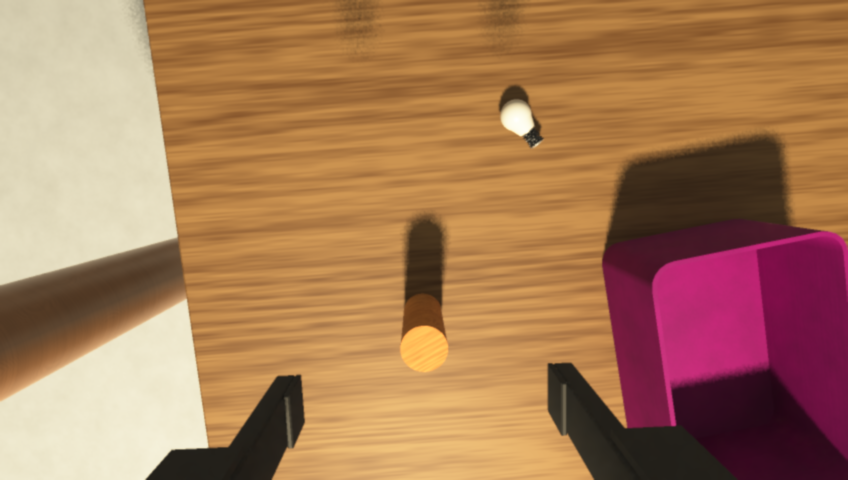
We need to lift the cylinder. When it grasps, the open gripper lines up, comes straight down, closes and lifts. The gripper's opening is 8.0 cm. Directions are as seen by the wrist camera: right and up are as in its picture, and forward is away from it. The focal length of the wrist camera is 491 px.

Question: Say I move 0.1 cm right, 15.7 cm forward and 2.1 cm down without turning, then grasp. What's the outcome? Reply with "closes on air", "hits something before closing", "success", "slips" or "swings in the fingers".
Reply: success

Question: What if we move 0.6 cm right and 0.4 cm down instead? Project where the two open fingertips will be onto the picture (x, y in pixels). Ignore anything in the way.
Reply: (322, 409) and (565, 398)
